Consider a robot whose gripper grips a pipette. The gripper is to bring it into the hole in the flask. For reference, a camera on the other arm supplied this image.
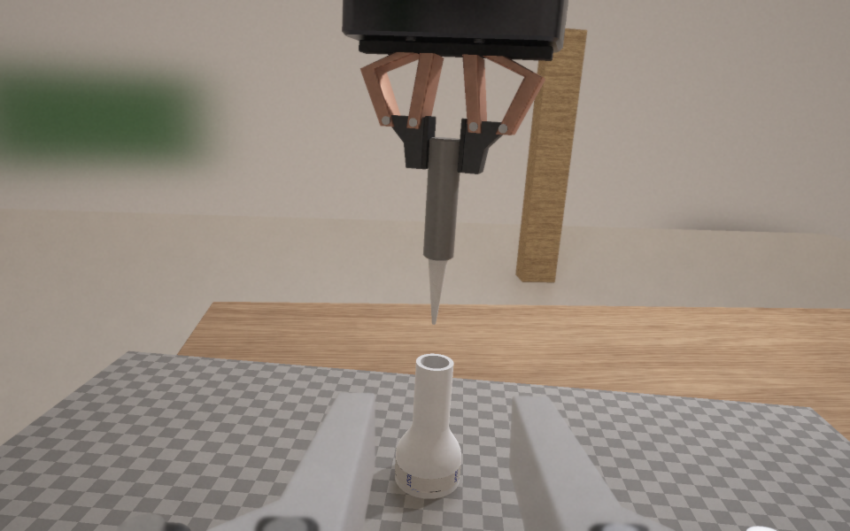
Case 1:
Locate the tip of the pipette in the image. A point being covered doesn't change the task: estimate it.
[433, 323]
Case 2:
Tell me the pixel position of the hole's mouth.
[434, 361]
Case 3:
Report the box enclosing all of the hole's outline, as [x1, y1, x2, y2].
[420, 355, 449, 368]
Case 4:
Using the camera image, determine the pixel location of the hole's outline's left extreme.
[420, 360]
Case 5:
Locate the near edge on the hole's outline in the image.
[434, 368]
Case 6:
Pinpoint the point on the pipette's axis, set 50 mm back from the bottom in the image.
[439, 241]
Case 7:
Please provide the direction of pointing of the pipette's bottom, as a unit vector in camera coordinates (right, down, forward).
[-0.06, 0.96, 0.28]
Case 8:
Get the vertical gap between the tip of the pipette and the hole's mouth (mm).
24.3 mm
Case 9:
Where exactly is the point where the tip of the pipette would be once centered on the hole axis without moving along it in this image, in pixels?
[437, 324]
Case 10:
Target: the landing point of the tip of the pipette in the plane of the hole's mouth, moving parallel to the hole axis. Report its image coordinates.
[431, 361]
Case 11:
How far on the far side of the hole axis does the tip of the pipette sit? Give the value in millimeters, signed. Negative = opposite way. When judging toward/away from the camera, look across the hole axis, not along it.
+0.3
